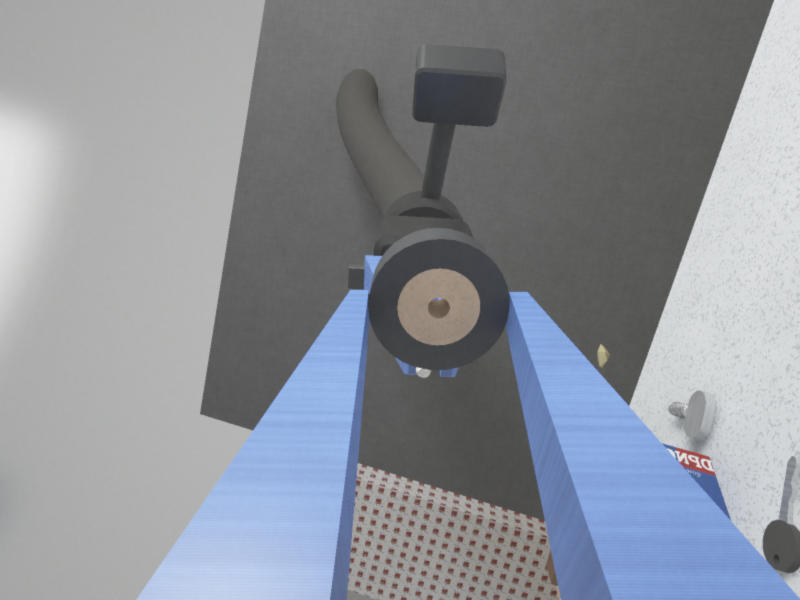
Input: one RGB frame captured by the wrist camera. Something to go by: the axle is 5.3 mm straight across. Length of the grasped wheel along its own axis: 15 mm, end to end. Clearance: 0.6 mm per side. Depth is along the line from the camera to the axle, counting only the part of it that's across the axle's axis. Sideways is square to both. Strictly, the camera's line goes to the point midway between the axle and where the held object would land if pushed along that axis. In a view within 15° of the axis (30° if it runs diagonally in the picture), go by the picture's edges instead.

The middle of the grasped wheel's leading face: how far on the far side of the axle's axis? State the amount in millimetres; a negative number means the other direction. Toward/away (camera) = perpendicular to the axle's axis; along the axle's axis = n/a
-32.7
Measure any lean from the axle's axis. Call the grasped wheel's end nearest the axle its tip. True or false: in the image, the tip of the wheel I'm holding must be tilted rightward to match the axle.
True
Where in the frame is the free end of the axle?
[422, 372]
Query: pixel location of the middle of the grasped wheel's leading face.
[435, 290]
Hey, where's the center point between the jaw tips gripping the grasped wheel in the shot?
[437, 301]
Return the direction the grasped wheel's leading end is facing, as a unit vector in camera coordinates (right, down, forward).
[0.01, -0.36, 0.93]
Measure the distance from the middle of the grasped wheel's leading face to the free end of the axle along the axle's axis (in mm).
5.0 mm
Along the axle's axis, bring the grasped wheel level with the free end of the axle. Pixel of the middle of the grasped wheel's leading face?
[438, 286]
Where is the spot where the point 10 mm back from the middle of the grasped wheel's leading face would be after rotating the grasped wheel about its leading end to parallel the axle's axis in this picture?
[429, 301]
